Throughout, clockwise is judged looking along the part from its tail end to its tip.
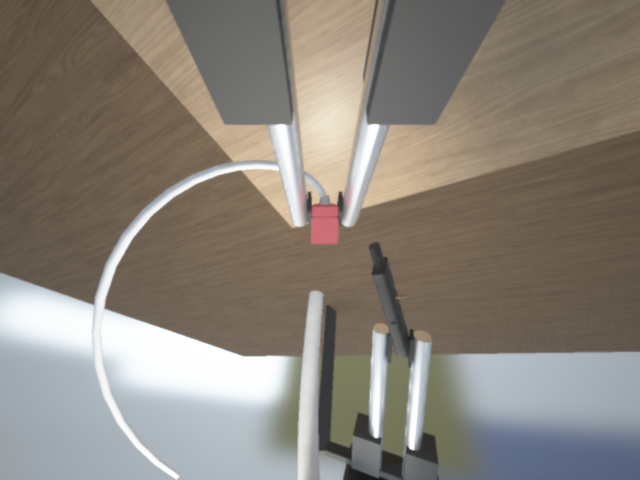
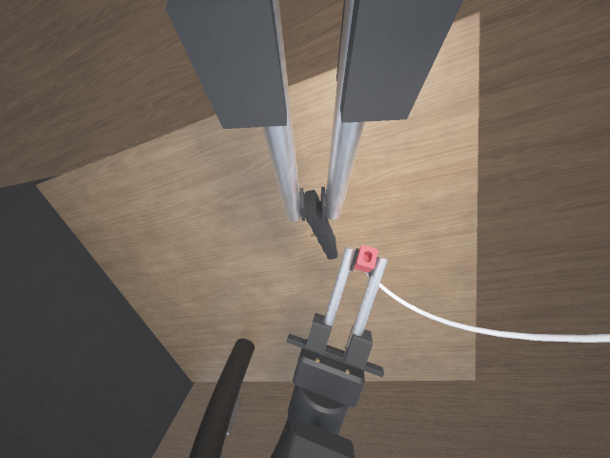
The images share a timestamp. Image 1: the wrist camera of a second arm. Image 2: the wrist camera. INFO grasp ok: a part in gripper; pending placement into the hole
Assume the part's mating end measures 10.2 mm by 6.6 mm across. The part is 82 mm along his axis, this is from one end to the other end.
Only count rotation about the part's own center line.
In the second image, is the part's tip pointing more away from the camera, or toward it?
Away
